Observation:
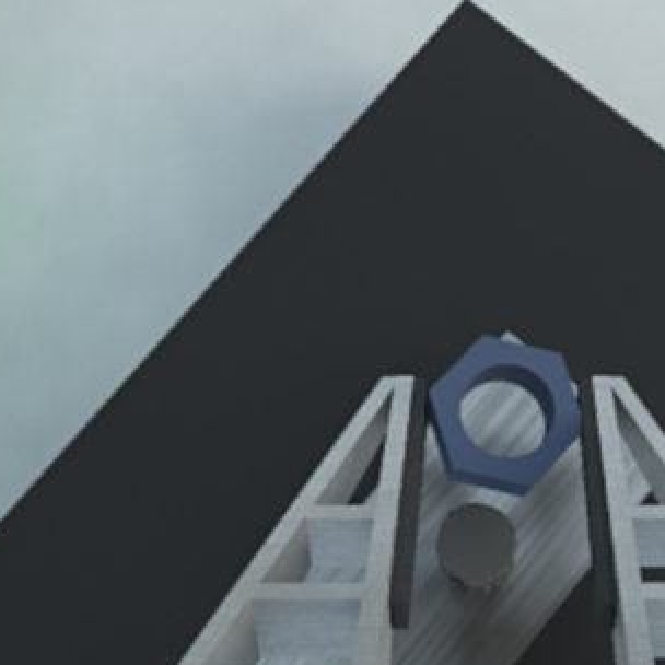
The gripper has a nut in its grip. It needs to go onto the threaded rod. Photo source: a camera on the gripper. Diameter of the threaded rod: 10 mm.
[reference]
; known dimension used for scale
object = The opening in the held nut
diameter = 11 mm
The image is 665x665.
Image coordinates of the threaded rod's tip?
[476, 543]

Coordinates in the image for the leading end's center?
[499, 425]

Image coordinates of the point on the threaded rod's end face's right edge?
[516, 543]

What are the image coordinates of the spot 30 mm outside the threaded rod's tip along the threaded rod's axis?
[474, 518]

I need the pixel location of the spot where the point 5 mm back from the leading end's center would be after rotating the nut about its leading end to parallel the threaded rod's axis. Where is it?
[500, 418]

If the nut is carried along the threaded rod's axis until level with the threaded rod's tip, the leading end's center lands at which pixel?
[499, 426]

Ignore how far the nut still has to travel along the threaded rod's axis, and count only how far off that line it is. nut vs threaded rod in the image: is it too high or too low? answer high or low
high

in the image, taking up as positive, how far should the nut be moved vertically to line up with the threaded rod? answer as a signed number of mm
-14.2 mm
